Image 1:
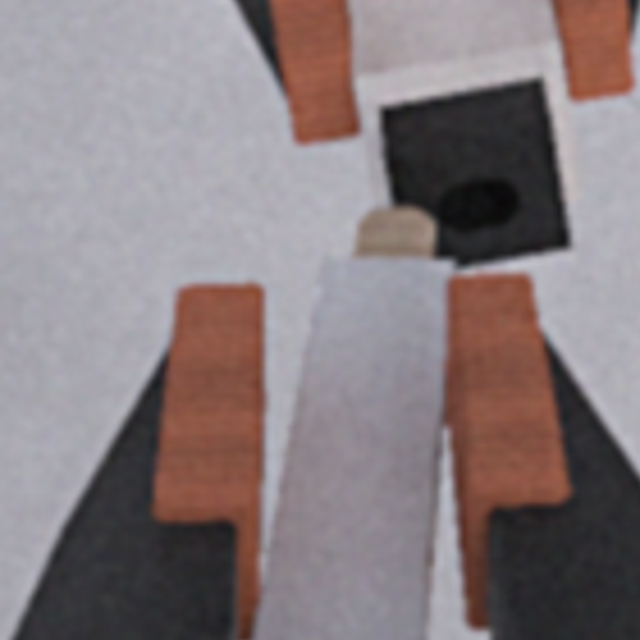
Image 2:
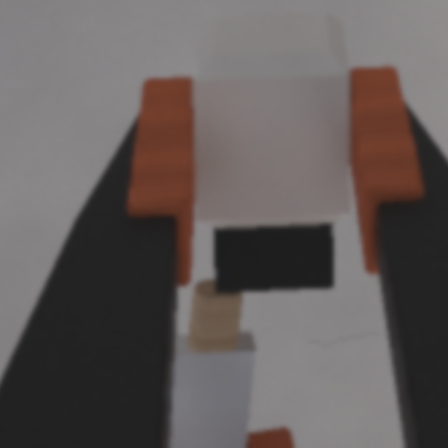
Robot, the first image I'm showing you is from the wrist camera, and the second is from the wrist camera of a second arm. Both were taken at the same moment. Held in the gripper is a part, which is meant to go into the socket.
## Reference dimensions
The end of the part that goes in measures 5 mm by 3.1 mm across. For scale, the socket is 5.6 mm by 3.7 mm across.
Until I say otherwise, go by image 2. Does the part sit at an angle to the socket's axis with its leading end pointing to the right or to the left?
Right

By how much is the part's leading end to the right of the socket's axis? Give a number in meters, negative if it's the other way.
-0.006

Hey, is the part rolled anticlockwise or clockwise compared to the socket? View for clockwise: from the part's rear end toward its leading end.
Clockwise

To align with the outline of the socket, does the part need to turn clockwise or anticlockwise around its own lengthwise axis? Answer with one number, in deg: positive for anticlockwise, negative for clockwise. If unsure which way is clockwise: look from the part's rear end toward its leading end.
9
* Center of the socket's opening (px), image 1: (478, 205)
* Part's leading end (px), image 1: (395, 228)
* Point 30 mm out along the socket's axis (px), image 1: (520, 505)
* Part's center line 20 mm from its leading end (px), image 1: (368, 429)
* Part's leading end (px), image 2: (218, 287)
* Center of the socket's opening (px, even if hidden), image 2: (274, 265)
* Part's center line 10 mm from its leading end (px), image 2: (208, 381)
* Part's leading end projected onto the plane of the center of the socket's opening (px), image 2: (218, 270)
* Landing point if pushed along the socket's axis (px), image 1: (394, 213)
